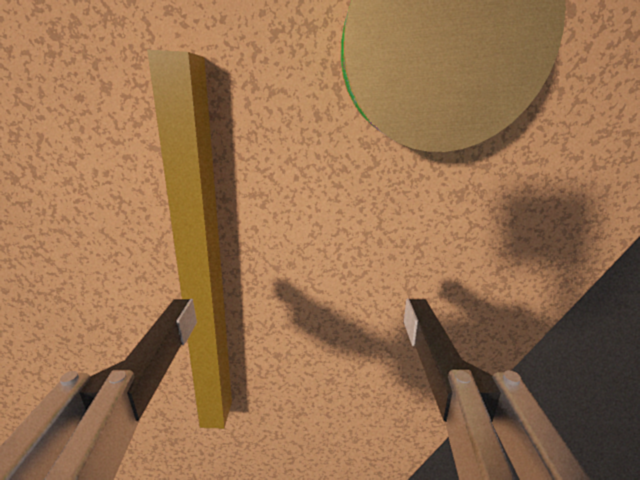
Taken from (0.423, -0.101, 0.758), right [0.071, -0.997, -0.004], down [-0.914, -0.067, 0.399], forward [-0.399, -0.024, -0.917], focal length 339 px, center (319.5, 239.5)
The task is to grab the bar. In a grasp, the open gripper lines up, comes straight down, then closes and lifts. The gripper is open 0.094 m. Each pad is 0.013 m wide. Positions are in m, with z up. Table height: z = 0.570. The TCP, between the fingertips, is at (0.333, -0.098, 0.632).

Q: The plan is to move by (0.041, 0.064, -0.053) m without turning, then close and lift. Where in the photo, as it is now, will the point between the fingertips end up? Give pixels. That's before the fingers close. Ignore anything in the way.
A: (190, 182)

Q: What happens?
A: It's held firmly, and lifts cleanly.
